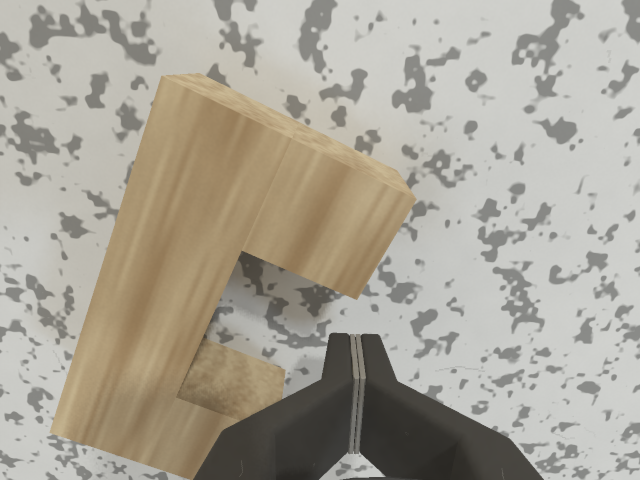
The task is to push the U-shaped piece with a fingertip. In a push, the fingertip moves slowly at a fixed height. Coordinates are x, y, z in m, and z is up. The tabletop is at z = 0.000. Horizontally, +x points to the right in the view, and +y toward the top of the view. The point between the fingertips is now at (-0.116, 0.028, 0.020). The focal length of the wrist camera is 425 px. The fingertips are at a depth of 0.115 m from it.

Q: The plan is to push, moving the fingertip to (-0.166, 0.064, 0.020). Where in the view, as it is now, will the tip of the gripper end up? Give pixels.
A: (146, 247)

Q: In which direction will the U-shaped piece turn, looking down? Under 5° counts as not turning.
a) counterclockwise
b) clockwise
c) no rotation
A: a
